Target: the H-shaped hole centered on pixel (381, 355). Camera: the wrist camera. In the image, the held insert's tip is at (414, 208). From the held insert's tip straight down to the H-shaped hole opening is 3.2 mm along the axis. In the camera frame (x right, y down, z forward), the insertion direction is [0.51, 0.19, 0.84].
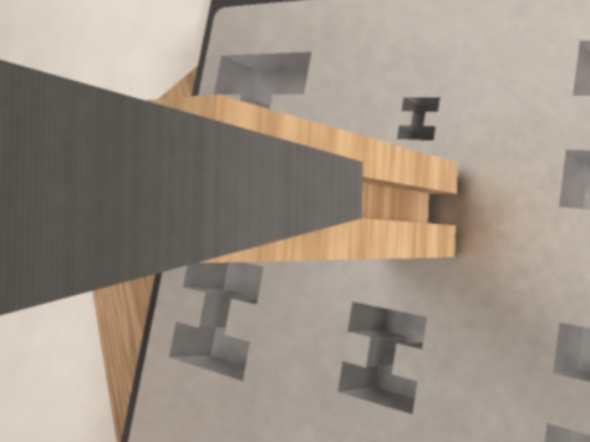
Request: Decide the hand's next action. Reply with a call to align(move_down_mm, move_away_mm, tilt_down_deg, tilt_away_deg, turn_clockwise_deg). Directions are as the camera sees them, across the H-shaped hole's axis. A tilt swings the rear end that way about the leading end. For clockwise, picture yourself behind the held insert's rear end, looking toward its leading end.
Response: align(36.4, 7.8, -5, 5, 5)
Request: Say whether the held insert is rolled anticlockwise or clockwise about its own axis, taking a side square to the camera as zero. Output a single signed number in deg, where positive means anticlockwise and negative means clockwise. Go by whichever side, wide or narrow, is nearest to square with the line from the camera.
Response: 5
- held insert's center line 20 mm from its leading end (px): (372, 203)
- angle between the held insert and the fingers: 6°
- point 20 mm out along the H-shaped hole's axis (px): (330, 359)
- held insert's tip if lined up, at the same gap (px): (373, 356)
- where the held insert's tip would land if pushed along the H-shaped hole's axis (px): (420, 210)
